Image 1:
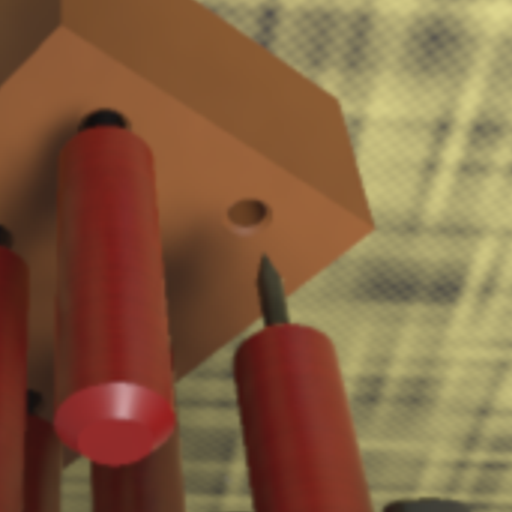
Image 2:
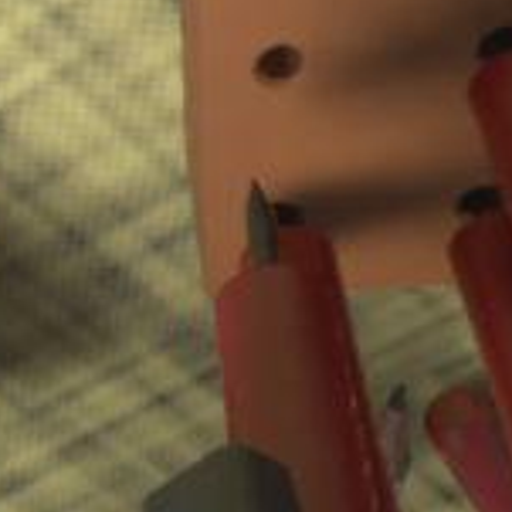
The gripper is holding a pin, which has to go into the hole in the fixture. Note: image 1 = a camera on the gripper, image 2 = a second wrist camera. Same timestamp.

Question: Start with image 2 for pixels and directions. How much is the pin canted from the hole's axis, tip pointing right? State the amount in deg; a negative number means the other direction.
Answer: +2

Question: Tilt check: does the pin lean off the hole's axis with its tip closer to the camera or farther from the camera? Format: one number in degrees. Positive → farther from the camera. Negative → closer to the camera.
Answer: -1

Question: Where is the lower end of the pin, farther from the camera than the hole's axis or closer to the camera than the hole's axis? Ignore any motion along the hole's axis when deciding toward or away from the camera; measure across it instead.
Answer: farther

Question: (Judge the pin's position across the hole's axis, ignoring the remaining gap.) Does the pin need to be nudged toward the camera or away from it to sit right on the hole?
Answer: Toward it
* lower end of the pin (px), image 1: (263, 253)
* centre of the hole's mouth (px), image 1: (247, 217)
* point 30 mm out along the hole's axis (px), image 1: (282, 422)
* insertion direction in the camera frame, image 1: [-0.03, -0.59, 0.81]
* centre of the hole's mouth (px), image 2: (281, 66)
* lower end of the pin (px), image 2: (253, 179)
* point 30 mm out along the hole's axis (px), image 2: (336, 295)
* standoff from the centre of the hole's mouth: 12 mm
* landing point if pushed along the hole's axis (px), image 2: (237, 97)
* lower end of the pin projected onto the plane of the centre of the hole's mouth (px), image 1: (251, 181)
